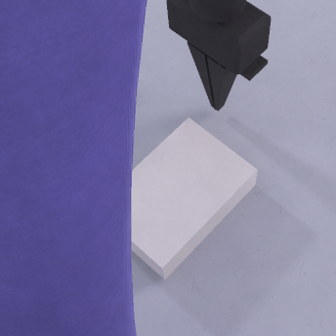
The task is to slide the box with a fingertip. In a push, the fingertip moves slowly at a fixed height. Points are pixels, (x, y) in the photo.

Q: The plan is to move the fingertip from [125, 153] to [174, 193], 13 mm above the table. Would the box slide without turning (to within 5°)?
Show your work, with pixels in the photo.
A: In the photo, it goes mostly right.
The center of mass is at [177, 195].
The push's line passes through the center of mass.
Pushing right, through the center of mass, slides it with almost no turn.
Answer: Yes.
